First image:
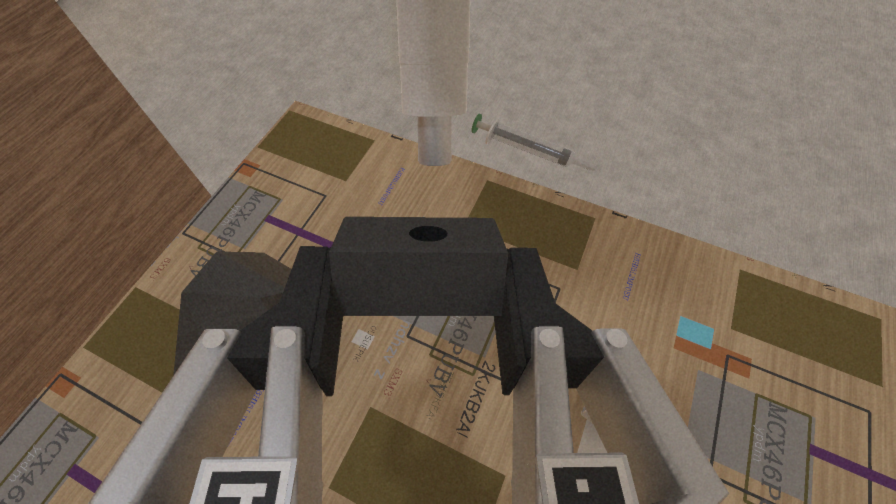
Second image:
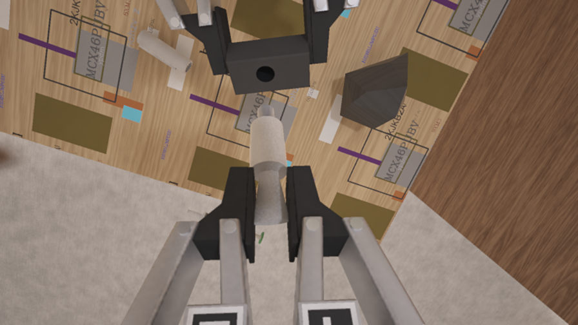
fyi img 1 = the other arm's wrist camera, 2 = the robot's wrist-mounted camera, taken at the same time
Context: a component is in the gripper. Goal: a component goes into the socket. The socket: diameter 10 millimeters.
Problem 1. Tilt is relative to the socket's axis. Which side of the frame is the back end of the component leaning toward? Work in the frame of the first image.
Left
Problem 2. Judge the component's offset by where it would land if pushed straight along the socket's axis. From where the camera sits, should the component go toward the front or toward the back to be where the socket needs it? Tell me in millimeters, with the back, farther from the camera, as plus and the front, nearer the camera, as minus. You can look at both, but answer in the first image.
-11.6 mm
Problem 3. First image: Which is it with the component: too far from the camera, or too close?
Too far from the camera, 11.6 mm.
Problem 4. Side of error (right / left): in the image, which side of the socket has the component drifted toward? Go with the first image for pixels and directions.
Right
